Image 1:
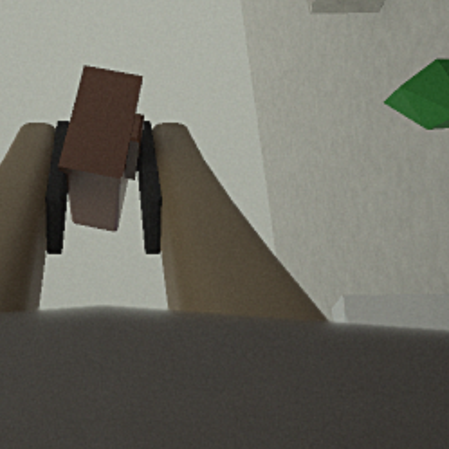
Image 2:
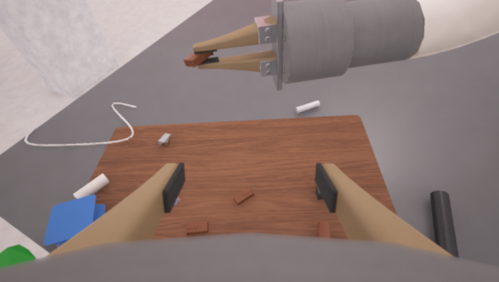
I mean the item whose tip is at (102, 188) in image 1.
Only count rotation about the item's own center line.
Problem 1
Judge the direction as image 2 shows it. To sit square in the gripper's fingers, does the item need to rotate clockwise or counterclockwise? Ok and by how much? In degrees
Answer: Clockwise, 12 degrees
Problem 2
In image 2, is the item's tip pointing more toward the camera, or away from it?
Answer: Toward
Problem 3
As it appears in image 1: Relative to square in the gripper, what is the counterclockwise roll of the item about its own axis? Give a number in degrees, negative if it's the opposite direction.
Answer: -12
